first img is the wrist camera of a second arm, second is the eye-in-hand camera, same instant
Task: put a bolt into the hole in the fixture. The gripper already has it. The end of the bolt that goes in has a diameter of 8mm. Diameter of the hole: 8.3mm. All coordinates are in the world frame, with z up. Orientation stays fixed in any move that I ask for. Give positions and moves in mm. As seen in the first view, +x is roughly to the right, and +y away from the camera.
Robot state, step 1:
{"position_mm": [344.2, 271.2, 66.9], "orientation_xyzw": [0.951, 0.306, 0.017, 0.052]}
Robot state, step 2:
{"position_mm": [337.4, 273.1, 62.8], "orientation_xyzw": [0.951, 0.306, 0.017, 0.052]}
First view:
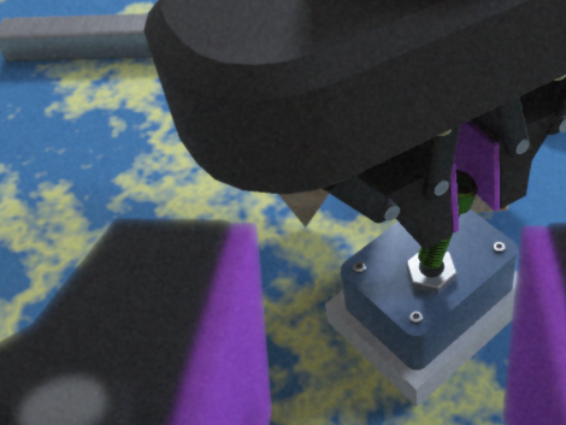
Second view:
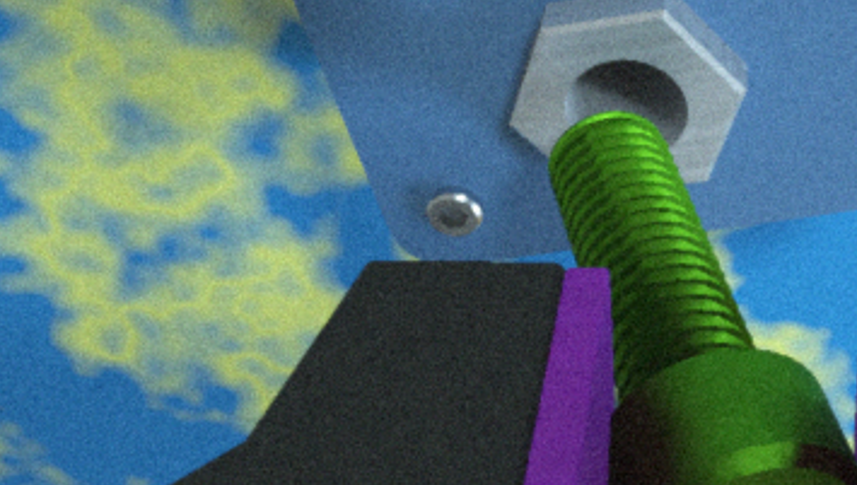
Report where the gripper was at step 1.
[344.2, 271.2, 66.9]
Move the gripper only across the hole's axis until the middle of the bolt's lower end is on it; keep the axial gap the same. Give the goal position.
[338.0, 274.0, 62.8]
